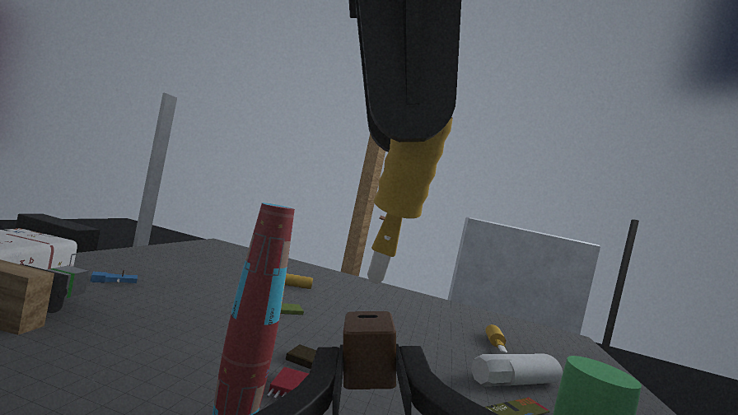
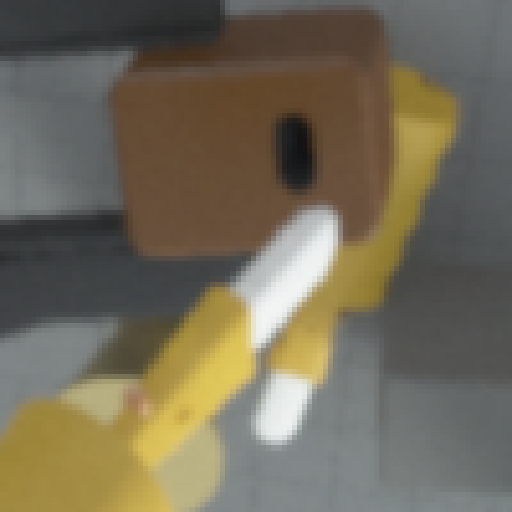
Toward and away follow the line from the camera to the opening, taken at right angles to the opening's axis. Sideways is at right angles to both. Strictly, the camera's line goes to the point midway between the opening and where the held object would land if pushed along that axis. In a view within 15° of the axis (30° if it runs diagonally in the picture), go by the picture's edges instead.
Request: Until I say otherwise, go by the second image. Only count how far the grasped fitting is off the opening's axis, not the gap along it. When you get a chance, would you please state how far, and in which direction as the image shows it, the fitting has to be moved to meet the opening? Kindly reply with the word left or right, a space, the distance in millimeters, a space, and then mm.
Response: left 4 mm

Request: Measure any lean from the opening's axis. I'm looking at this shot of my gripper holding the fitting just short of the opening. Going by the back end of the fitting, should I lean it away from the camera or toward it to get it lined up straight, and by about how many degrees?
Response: Toward the camera, 25°

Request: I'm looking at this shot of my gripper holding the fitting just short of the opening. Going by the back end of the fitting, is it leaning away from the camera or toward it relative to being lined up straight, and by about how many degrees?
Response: Away from the camera, 25°

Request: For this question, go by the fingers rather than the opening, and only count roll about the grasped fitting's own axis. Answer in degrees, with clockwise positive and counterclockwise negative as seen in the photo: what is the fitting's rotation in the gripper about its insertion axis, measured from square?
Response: +10°

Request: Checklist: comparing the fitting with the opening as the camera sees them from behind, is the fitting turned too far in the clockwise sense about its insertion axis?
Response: Yes

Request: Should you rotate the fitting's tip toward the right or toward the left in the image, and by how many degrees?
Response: Toward the left, 18°

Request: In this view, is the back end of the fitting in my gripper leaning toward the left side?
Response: Yes
